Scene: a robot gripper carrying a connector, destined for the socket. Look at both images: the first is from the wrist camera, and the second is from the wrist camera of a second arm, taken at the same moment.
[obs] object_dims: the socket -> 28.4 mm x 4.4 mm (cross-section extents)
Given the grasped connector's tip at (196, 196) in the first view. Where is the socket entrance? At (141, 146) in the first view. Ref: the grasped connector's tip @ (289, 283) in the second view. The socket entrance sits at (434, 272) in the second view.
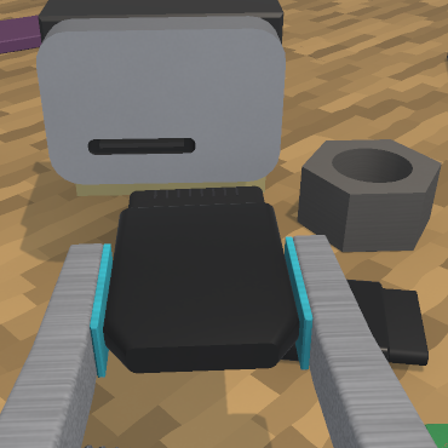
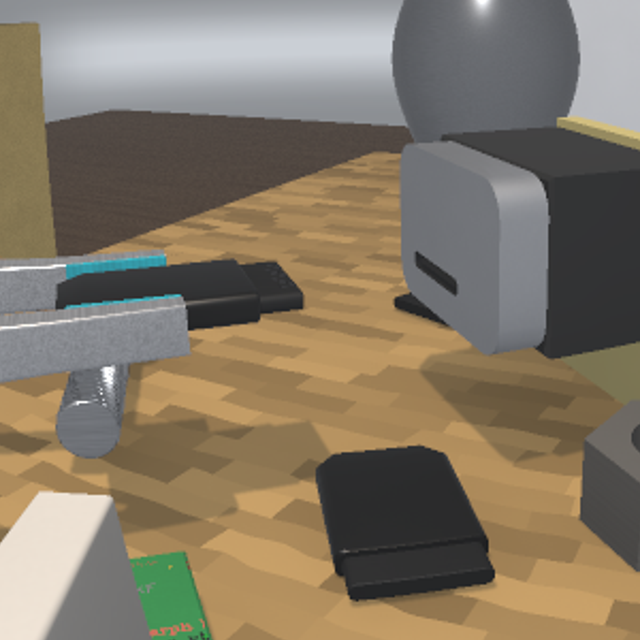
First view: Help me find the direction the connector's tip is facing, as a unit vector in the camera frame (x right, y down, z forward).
[-0.02, -0.57, 0.82]

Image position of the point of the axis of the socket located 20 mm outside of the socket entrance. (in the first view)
(138, 180)

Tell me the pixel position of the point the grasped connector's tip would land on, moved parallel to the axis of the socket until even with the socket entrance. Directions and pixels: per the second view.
(456, 263)

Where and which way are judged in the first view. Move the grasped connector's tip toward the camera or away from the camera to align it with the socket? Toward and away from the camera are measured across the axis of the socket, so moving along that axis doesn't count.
Away

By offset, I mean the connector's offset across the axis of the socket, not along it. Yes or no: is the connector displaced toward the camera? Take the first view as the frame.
Yes

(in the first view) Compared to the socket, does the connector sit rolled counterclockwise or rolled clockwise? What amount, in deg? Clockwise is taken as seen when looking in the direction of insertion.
1.4° counterclockwise

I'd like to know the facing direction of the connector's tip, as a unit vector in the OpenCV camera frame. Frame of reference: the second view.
[0.91, -0.08, 0.40]

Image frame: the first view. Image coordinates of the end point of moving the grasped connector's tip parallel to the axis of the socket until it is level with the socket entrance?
(193, 123)

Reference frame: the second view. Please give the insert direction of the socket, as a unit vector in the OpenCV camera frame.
[0.91, -0.08, 0.40]

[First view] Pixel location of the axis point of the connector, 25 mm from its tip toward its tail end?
(198, 261)

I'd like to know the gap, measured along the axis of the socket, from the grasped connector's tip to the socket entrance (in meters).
0.040

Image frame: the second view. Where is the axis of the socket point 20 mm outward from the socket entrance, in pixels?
(358, 282)

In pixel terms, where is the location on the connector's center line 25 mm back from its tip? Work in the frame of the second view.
(177, 296)

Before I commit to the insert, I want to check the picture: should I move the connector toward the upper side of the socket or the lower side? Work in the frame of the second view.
Move it toward the lower side in the picture.

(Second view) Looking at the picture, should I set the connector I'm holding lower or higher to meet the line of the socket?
lower
